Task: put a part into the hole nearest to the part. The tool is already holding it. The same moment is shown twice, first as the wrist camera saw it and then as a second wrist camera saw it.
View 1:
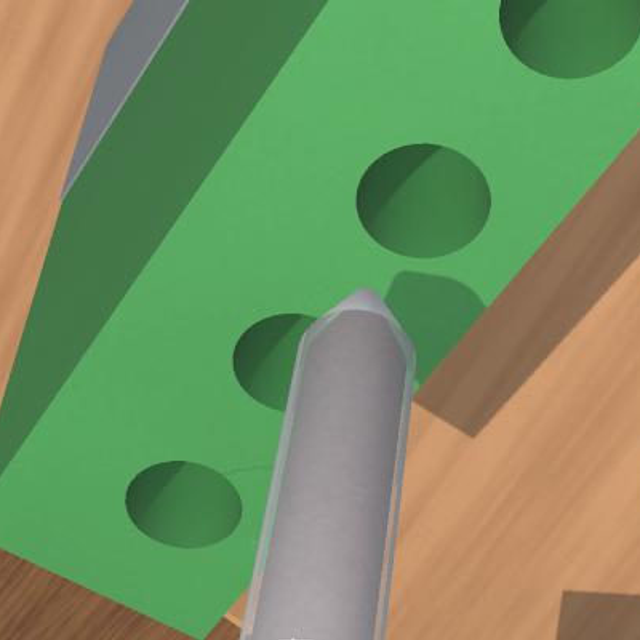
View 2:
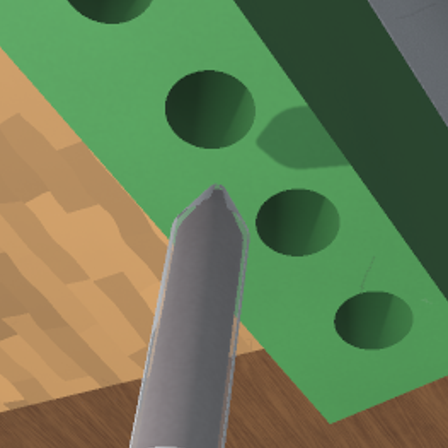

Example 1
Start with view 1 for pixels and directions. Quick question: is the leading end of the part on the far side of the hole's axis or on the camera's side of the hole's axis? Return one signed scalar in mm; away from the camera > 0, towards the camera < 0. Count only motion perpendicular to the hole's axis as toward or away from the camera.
+3.9

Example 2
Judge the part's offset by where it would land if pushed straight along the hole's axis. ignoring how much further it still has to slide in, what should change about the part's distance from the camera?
make it closer

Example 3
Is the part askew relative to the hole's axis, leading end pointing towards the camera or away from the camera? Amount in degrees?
2° away

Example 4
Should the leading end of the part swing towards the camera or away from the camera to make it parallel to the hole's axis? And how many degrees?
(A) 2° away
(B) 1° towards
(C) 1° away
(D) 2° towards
D

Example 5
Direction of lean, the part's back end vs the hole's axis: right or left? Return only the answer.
left

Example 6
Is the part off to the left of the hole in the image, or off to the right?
It's off to the left.

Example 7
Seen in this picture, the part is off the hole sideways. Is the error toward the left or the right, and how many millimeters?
Toward the left, 4.9 mm
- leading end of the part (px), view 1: [366, 299]
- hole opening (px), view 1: [423, 202]
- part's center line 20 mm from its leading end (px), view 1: [345, 431]
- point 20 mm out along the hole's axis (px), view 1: [419, 326]
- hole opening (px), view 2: [210, 110]
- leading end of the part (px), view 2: [217, 191]
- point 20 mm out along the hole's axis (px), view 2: [202, 194]
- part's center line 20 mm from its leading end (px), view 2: [202, 288]
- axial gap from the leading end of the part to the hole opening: 10.8 mm
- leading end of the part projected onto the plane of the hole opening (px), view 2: [220, 147]
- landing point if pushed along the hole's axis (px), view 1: [370, 234]

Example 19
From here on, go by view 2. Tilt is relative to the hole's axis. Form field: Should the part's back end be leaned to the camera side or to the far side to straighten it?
The back end should be leaned 2° to the camera side.

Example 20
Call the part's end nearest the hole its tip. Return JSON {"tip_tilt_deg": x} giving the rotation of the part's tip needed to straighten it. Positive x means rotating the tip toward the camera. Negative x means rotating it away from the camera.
{"tip_tilt_deg": -2}
